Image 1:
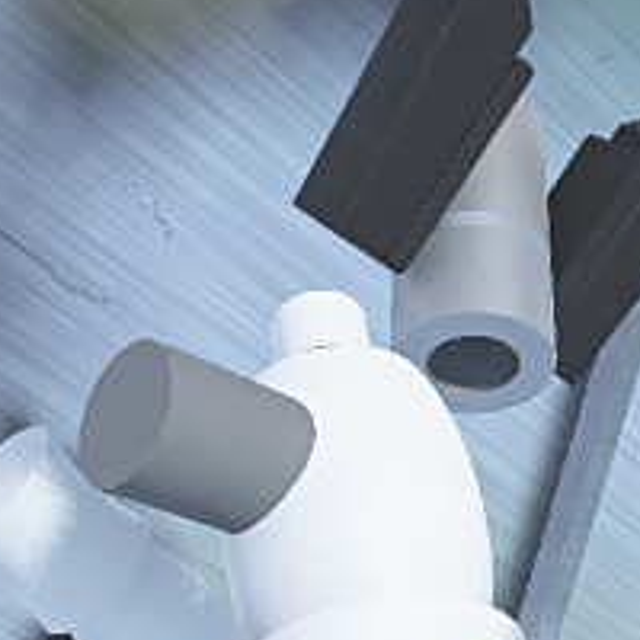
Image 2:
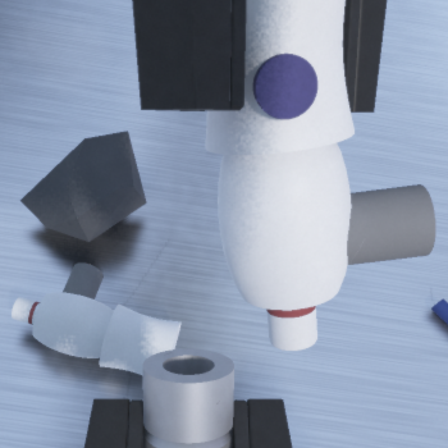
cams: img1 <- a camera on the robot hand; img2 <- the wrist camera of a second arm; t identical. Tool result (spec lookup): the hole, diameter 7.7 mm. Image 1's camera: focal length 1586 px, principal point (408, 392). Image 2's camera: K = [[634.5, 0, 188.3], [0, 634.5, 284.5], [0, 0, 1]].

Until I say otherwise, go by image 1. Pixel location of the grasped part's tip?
(317, 320)
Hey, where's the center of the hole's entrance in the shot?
(472, 365)
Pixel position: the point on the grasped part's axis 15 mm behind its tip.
(345, 485)
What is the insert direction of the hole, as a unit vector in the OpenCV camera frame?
[0.01, -0.80, 0.60]
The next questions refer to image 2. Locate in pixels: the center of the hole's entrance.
(188, 364)
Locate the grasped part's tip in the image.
(293, 339)
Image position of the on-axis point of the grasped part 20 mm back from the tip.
(283, 209)
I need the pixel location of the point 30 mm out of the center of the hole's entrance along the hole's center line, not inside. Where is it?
(189, 156)
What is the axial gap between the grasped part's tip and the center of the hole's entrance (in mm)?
3
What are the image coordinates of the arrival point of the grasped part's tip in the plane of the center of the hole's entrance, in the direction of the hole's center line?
(292, 361)
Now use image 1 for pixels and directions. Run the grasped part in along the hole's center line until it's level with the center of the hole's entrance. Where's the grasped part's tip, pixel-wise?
(319, 285)
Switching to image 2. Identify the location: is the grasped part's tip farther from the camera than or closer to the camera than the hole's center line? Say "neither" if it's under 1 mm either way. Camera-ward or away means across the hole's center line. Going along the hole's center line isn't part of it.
Farther
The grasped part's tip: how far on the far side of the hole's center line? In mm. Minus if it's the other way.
3
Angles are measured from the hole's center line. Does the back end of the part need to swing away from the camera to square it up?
Yes
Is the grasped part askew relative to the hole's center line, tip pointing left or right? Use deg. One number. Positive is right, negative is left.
7
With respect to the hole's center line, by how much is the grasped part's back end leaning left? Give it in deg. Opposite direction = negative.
7
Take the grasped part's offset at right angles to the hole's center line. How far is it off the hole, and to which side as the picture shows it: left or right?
15 mm to the right
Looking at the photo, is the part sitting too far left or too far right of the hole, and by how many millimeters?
Too far right, 15 mm
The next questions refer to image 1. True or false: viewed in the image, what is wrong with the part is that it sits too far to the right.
False
